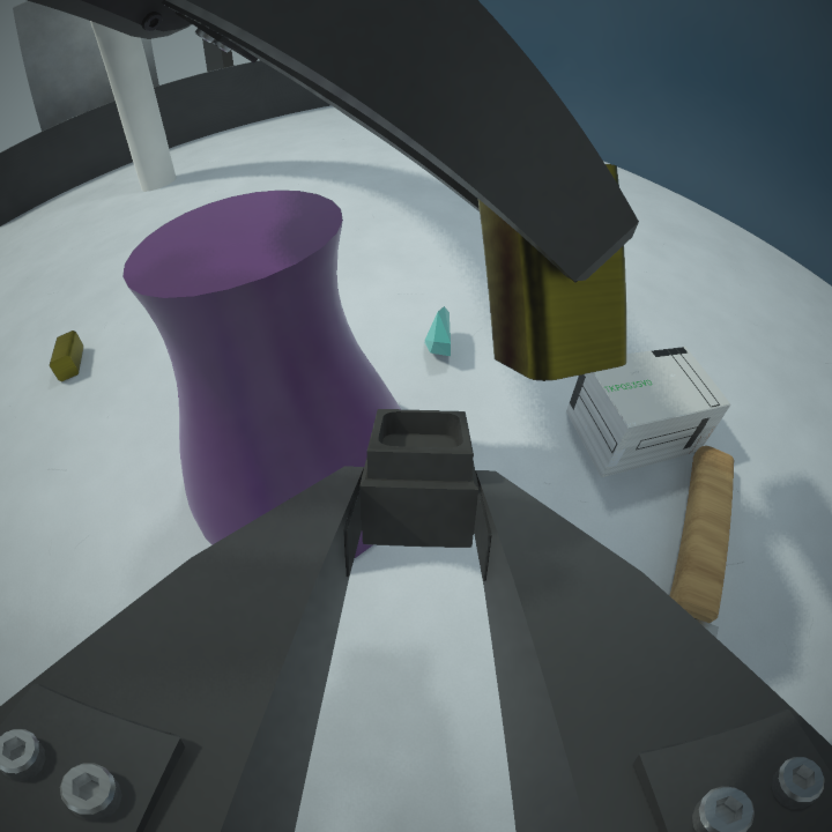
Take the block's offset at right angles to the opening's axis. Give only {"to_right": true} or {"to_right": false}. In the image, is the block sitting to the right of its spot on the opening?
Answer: {"to_right": true}
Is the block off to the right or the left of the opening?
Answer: It's off to the right.
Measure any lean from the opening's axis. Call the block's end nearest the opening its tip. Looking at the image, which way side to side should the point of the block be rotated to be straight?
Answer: Left
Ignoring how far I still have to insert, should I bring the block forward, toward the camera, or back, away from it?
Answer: I should bring it back.
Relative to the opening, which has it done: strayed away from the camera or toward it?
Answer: toward
